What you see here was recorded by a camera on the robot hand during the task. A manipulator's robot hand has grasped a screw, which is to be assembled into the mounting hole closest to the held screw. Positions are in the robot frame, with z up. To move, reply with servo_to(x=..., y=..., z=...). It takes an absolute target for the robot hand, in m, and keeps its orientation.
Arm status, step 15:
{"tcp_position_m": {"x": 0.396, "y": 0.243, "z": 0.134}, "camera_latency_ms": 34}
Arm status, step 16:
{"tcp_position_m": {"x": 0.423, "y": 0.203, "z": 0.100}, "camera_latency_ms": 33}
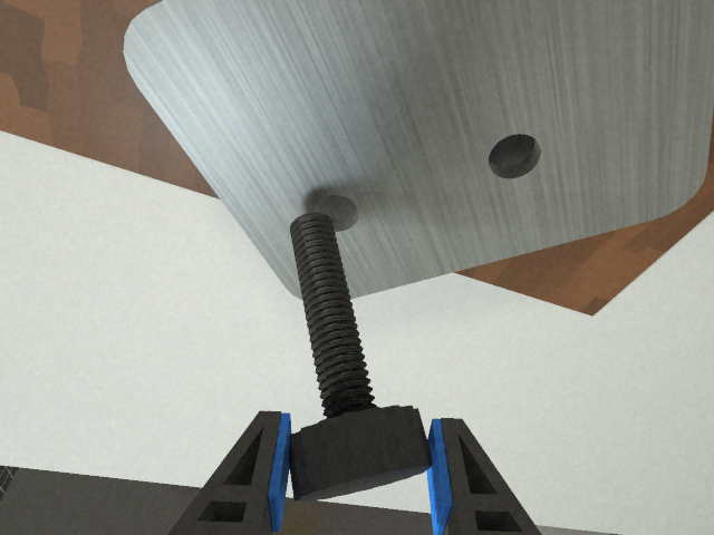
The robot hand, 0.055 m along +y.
servo_to(x=0.423, y=0.258, z=0.100)

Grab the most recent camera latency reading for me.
33 ms
